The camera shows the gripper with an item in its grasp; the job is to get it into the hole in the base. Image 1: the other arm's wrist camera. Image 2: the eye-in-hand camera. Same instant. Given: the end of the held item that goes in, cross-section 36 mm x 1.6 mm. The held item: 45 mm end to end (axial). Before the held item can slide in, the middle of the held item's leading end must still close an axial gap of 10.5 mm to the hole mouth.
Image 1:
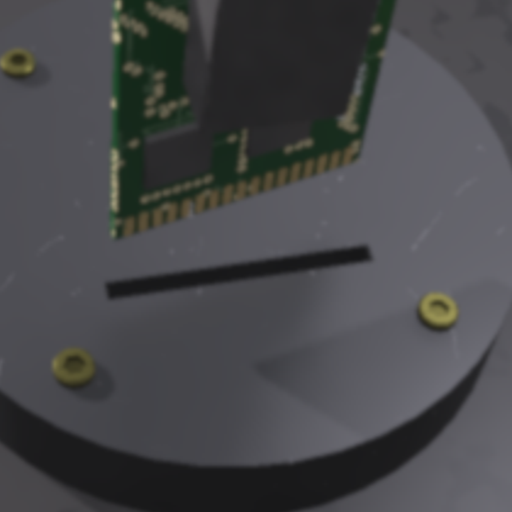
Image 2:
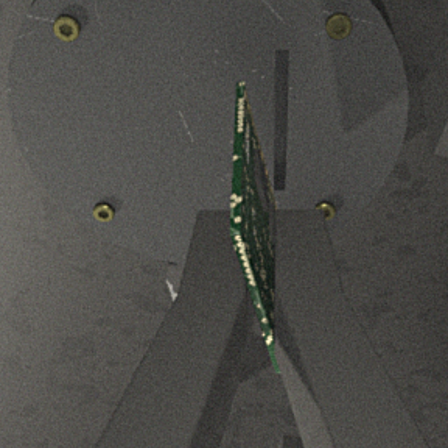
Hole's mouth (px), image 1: [240, 271]
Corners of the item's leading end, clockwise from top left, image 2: [236, 81], [244, 80], [279, 215], [272, 216]
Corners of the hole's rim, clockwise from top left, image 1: [104, 282], [368, 244], [374, 261], [108, 300]
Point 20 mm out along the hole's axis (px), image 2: [283, 180]
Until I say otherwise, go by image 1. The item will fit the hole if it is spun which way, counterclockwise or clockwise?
clockwise
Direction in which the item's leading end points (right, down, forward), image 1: [-0.02, 0.68, 0.73]
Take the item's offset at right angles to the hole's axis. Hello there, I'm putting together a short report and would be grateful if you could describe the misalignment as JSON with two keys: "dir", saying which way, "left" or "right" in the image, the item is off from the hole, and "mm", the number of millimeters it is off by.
{"dir": "left", "mm": 1.8}
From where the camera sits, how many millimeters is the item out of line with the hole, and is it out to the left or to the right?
1.8 mm, to the left
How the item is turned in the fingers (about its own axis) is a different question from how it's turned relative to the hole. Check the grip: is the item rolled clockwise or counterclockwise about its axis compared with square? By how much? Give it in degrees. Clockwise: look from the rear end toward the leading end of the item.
12 degrees counterclockwise
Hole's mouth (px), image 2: [280, 125]
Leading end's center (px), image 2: [259, 153]
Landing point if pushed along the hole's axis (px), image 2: [259, 126]
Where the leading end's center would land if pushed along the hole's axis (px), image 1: [231, 243]
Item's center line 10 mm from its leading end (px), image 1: [243, 147]
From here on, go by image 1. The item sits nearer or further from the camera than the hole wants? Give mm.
Further, 4.5 mm.
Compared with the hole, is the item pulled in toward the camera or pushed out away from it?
Pushed out
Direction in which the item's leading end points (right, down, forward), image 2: [0.00, -0.68, 0.73]
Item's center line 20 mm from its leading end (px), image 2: [259, 214]
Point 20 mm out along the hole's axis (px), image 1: [254, 179]
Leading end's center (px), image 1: [237, 196]
